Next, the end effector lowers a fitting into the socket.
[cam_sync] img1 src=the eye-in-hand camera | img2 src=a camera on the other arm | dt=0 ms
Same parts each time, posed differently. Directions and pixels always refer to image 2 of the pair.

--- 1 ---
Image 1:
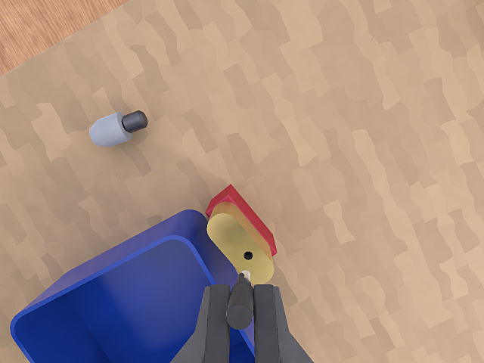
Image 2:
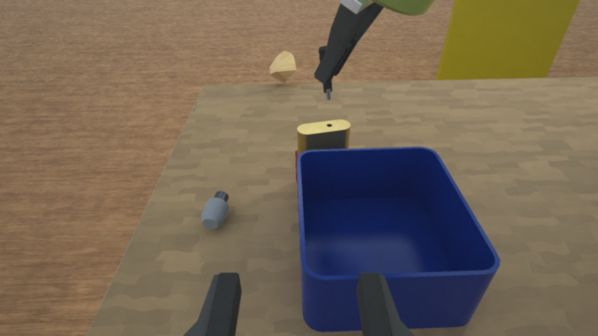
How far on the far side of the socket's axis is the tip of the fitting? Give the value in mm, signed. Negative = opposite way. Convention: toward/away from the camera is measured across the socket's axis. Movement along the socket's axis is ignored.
-0.9
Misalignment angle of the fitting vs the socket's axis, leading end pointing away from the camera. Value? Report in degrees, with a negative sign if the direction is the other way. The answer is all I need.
1
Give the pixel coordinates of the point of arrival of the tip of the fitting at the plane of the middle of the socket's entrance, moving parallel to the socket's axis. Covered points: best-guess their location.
[327, 125]
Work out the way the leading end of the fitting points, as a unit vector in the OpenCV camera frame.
[0.12, 0.78, 0.61]

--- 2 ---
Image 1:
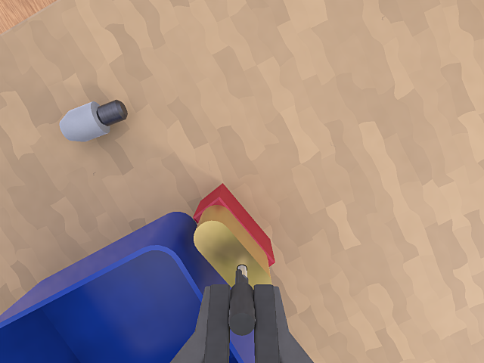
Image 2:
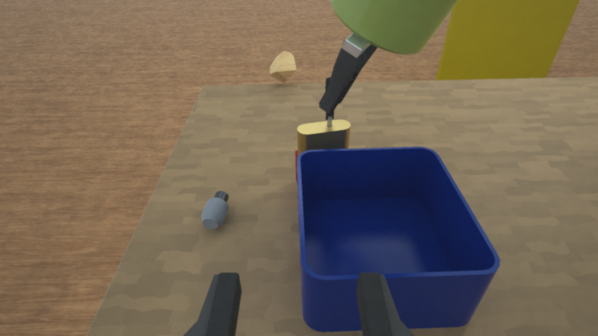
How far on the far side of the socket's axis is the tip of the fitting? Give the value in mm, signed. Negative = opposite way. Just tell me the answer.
0.0
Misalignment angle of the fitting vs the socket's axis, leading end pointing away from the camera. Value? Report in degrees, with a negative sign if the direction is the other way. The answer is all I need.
0
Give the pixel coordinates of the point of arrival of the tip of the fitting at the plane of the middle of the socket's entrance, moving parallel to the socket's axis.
[329, 125]
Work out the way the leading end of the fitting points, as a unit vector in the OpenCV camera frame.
[0.02, 0.79, 0.61]

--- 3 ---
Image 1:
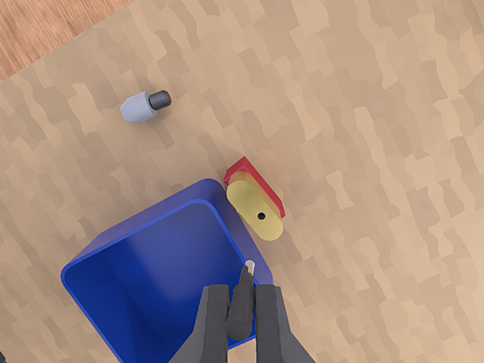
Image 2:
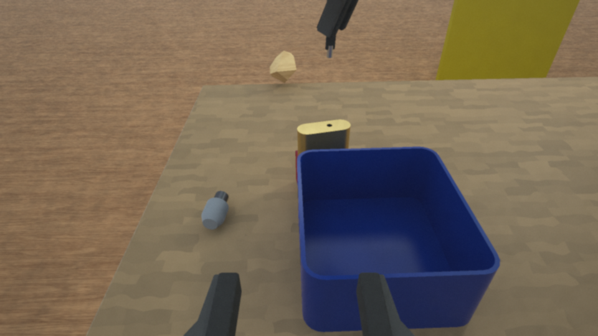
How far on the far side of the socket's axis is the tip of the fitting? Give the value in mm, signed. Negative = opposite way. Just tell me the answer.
-6.5
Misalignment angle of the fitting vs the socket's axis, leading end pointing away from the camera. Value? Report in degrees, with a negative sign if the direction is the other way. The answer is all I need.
7
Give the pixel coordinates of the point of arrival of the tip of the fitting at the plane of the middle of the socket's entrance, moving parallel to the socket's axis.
[326, 129]
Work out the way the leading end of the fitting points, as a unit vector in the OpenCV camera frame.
[-0.01, 0.71, 0.70]

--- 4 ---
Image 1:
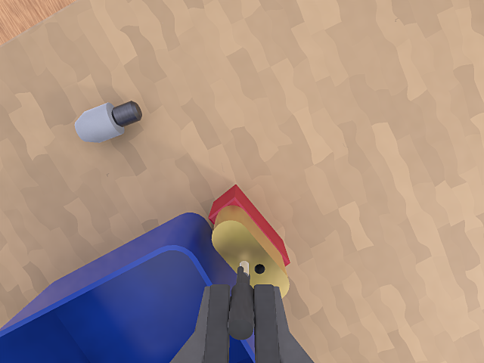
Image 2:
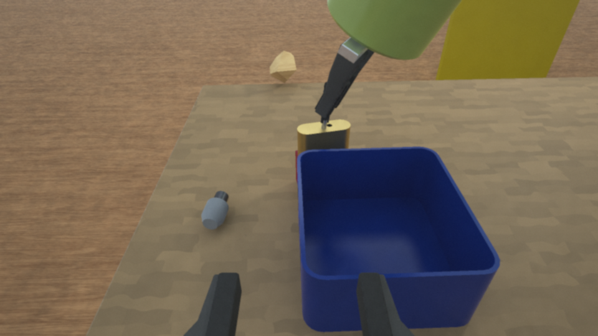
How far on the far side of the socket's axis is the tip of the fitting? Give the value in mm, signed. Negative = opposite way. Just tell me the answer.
-5.6
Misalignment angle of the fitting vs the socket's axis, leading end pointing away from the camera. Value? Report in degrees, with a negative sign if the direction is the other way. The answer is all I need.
4
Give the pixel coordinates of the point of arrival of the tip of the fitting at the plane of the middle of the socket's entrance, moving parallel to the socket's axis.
[323, 128]
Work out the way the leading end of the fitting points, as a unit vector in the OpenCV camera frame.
[-0.07, 0.73, 0.67]

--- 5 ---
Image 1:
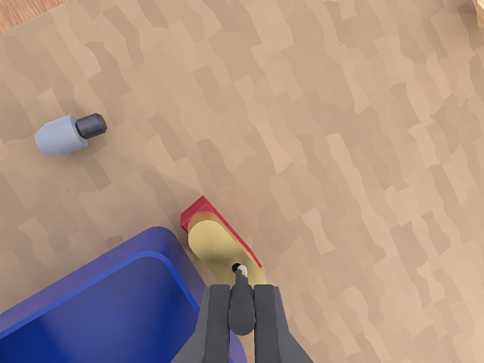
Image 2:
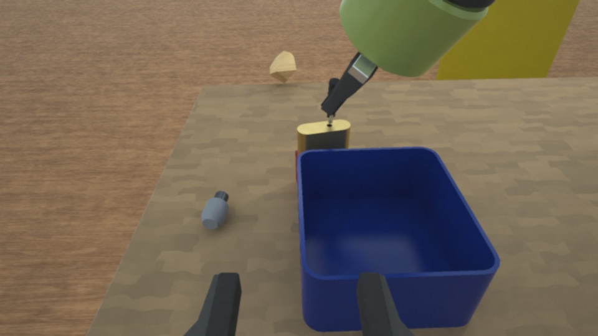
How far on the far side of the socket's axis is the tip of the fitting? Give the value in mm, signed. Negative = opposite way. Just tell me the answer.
1.9
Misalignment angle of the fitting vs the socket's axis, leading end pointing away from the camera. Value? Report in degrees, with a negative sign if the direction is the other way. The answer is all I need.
11
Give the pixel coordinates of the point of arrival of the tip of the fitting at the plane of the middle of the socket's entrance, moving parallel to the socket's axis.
[330, 124]
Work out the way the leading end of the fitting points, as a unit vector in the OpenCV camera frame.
[-0.02, 0.65, 0.76]

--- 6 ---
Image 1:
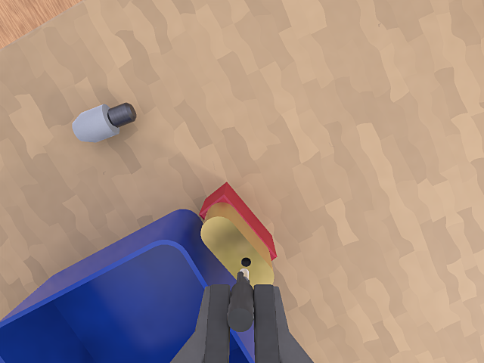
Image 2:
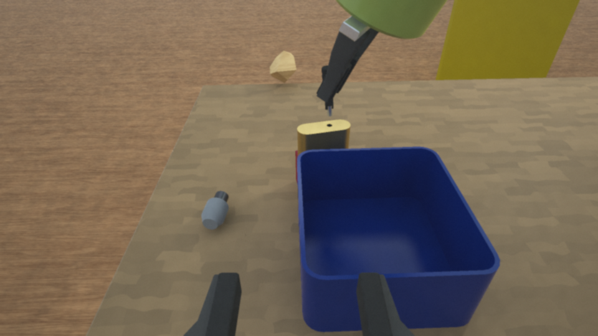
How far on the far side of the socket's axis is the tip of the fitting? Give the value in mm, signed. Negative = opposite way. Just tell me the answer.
-1.0
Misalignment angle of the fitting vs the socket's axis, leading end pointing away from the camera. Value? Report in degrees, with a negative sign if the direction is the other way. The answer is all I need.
1
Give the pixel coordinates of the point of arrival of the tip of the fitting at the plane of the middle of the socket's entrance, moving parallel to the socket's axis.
[329, 126]
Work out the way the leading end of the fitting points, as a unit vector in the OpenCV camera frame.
[0.10, 0.79, 0.61]
